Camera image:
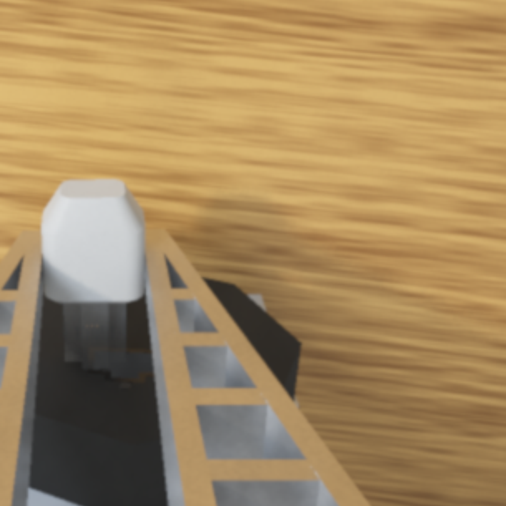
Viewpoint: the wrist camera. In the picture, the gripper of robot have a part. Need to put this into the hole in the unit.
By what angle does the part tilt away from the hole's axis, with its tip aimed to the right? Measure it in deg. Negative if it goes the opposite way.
2
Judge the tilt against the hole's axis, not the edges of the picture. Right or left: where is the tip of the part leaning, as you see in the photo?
right
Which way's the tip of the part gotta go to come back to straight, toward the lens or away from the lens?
Toward
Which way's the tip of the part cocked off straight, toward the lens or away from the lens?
Away
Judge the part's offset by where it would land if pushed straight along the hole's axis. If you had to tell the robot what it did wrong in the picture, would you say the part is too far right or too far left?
I'd say it's too far left.
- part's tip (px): (95, 352)
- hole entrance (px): (124, 361)
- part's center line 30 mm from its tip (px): (93, 214)
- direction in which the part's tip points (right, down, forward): [0.04, 0.92, 0.40]
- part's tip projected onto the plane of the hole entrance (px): (94, 360)
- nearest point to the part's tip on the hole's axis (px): (124, 354)
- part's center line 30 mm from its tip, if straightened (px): (99, 210)
